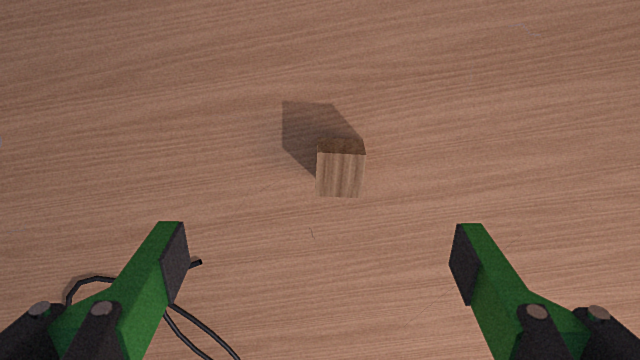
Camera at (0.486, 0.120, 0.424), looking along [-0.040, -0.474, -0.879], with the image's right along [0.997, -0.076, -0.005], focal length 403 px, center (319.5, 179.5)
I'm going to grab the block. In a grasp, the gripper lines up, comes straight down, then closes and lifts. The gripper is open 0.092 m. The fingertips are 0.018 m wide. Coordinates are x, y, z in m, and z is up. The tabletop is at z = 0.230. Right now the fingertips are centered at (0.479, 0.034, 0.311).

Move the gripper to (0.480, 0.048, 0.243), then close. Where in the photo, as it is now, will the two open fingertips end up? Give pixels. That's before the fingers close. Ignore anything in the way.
(223, 133) and (414, 134)

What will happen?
It slips out as the fingers close.
